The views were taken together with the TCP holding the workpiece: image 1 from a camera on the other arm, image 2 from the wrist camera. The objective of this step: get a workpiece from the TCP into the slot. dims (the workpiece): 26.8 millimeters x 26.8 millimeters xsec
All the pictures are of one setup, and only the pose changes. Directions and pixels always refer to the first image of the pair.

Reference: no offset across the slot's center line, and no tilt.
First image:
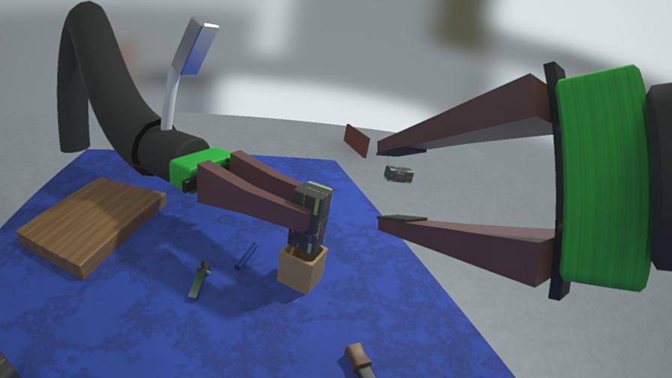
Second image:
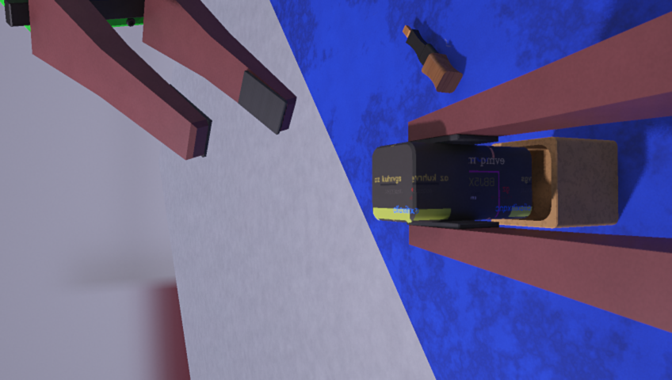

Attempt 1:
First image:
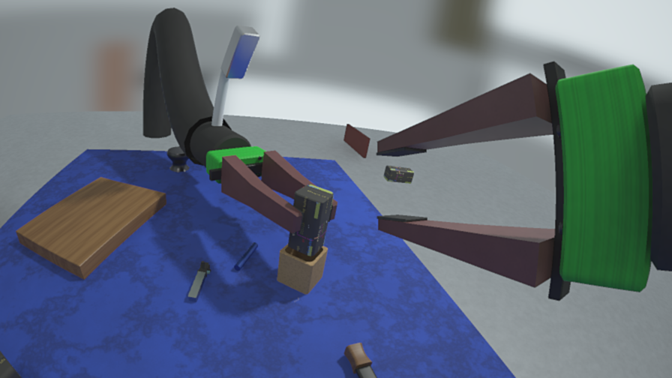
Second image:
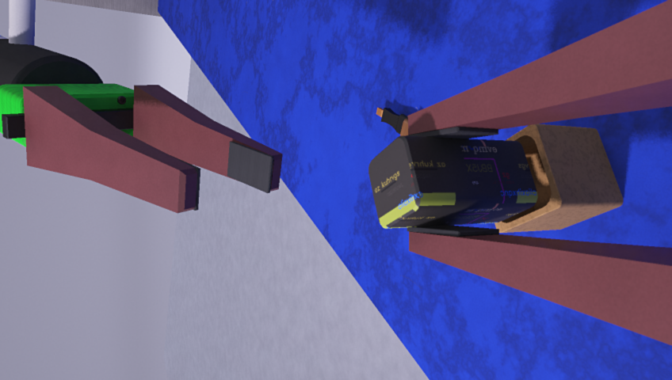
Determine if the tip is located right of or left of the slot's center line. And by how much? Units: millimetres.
right, 1 mm

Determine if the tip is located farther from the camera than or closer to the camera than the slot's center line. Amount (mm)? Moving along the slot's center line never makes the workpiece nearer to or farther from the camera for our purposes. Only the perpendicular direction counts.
farther, 1 mm
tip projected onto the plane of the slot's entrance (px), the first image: (305, 249)
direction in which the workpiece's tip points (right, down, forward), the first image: [-0.18, 0.90, 0.39]

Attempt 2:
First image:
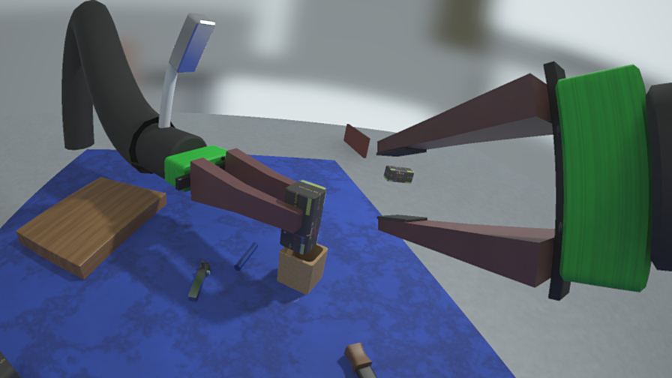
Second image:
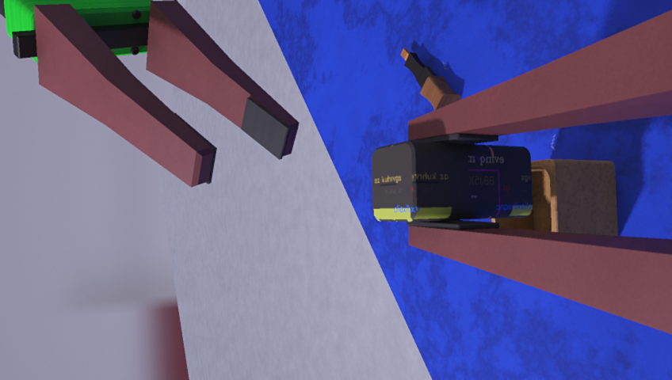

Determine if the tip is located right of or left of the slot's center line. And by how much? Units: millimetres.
left, 6 mm

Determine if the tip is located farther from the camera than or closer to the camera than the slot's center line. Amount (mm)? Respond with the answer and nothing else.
closer, 7 mm
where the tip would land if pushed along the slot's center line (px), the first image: (297, 252)
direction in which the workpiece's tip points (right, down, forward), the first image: [-0.18, 0.90, 0.39]

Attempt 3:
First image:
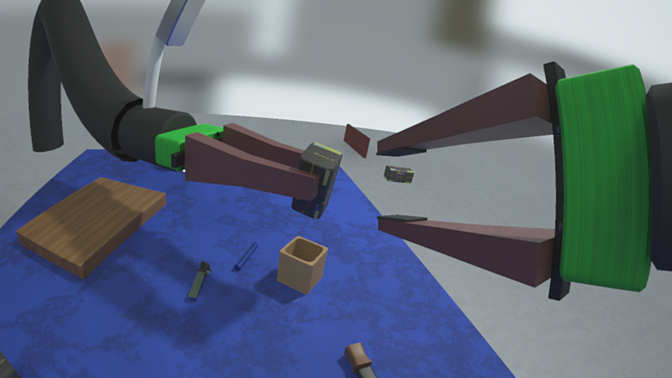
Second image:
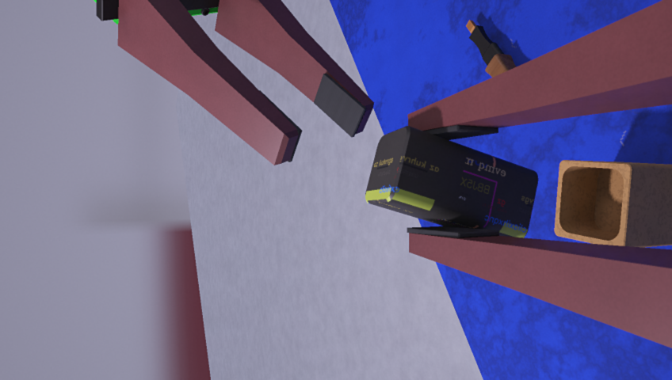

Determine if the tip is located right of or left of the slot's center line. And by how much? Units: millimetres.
left, 1 mm

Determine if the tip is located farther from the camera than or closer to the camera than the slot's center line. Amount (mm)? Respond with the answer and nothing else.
farther, 2 mm
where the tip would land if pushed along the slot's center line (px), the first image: (303, 248)
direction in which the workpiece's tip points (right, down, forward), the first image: [-0.22, 0.72, 0.65]

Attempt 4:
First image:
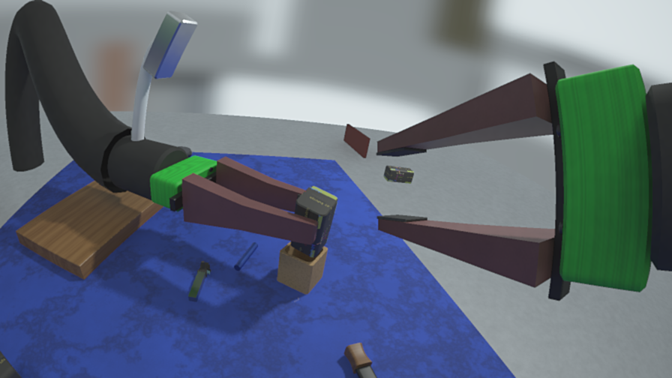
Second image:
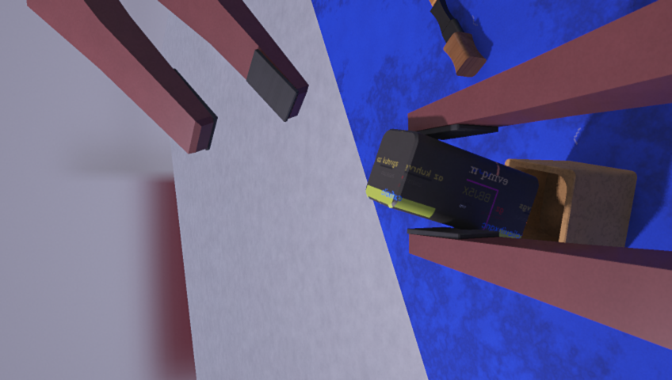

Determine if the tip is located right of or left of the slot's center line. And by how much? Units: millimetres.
right, 3 mm

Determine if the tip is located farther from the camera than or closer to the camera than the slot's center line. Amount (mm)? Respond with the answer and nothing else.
closer, 1 mm
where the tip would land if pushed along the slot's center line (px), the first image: (307, 251)
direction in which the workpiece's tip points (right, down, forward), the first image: [-0.19, 0.75, 0.64]

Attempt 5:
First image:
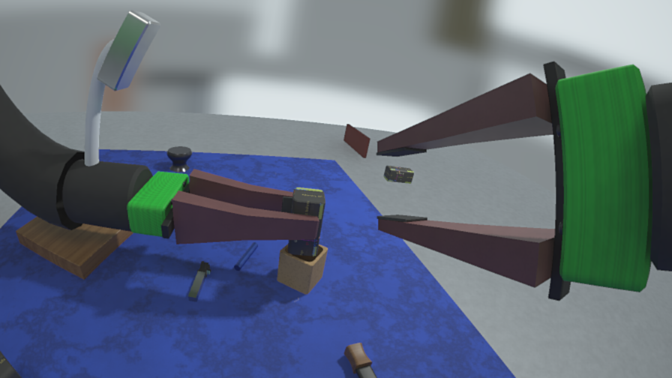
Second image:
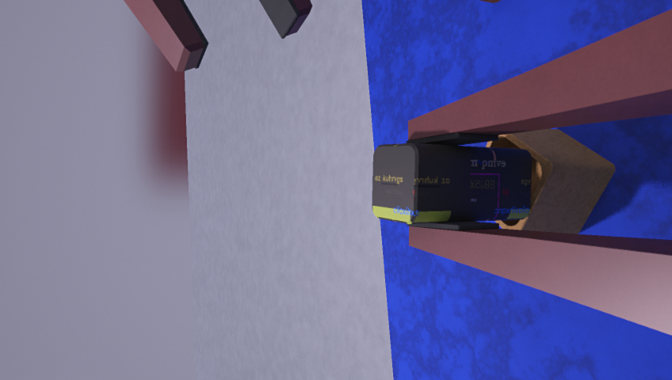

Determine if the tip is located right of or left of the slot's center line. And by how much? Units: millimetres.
left, 2 mm

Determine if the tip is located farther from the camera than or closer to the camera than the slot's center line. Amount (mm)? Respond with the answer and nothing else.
farther, 1 mm
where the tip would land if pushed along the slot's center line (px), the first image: (302, 248)
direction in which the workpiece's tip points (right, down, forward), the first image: [-0.16, 0.90, 0.40]
